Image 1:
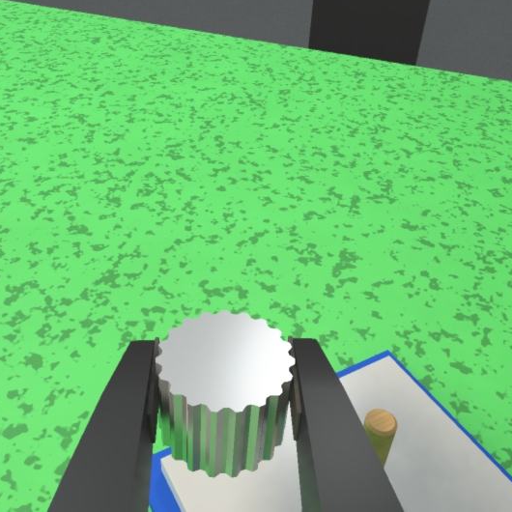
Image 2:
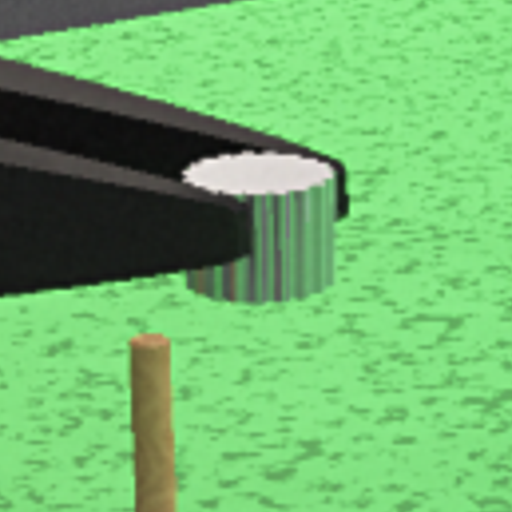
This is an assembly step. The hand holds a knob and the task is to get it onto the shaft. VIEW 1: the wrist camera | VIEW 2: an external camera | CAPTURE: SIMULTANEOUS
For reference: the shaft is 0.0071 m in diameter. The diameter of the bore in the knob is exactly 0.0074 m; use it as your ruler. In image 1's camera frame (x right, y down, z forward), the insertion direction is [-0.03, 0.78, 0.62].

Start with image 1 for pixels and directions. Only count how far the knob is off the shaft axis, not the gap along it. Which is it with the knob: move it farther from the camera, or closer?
Move it farther from the camera, 9.3 mm.
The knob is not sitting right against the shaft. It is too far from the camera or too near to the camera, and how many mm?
Too near to the camera, by 9.3 mm.
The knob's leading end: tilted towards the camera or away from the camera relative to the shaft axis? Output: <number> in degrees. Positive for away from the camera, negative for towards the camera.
-2.8
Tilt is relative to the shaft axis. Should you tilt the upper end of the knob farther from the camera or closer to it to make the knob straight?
closer
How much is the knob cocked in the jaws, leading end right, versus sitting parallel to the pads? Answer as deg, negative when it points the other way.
-2.2
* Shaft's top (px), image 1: (381, 420)
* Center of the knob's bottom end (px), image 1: (222, 421)
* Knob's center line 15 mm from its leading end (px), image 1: (224, 373)
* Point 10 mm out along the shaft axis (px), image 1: (390, 391)
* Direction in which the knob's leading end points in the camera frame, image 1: [-0.05, 0.81, 0.58]
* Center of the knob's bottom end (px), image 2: (260, 281)
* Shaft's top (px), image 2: (148, 337)
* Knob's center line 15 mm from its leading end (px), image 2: (258, 199)
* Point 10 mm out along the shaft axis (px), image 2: (146, 280)
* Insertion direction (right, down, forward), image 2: [0.03, 0.99, 0.15]
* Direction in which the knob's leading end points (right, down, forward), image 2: [0.00, 0.98, 0.19]
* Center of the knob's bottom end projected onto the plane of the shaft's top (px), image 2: (260, 286)
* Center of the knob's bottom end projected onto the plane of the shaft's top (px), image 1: (222, 424)
